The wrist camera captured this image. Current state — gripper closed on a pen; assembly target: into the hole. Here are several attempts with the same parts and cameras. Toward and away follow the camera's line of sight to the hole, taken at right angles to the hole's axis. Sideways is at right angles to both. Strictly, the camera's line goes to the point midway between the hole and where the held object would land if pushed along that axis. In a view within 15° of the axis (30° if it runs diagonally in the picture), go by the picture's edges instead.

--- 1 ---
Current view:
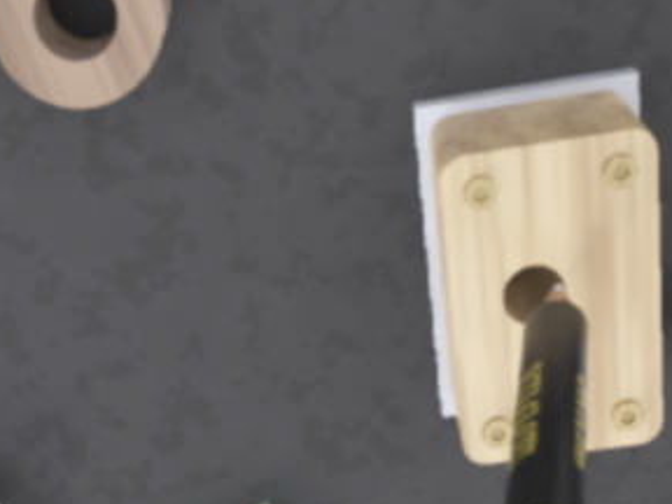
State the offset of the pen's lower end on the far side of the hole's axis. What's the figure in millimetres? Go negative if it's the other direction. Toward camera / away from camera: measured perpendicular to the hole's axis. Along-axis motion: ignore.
-0.1
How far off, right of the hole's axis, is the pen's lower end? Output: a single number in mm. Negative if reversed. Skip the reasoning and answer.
3.8
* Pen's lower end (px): (558, 286)
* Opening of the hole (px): (534, 295)

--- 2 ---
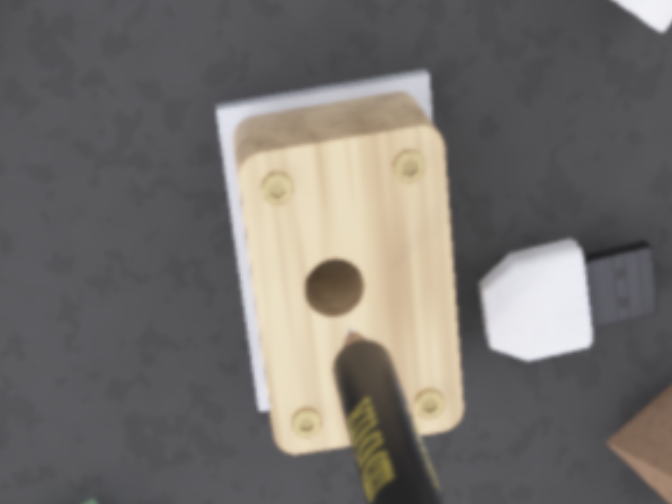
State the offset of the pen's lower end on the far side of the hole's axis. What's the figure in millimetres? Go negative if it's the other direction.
5.1
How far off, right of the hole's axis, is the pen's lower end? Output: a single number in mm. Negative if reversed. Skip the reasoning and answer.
0.5
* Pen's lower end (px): (350, 330)
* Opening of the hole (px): (334, 288)
